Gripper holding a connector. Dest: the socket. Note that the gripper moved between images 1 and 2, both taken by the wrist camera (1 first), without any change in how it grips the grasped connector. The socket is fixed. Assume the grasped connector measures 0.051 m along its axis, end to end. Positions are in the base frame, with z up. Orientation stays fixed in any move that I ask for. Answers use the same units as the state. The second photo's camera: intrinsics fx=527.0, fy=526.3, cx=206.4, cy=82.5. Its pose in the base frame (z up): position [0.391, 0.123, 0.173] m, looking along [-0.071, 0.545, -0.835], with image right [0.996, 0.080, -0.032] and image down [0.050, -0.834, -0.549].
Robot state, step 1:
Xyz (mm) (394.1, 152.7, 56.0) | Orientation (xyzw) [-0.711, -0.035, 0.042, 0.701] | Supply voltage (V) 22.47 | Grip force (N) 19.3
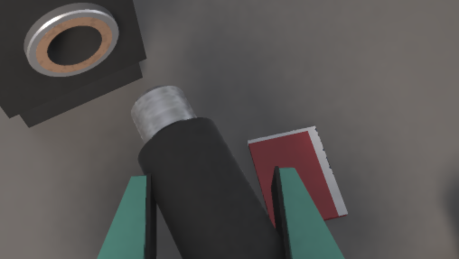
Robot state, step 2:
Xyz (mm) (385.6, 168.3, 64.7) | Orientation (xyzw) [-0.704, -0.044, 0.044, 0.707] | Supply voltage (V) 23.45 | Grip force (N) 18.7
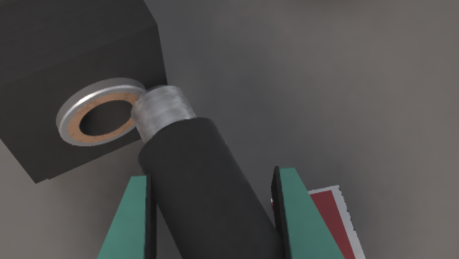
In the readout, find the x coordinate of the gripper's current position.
385.6 mm
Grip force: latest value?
18.7 N
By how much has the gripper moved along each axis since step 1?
(-8.5, 15.6, 8.7)
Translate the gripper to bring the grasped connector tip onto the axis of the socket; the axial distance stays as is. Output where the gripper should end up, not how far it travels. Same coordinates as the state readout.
(375.2, 162.1, 61.0)
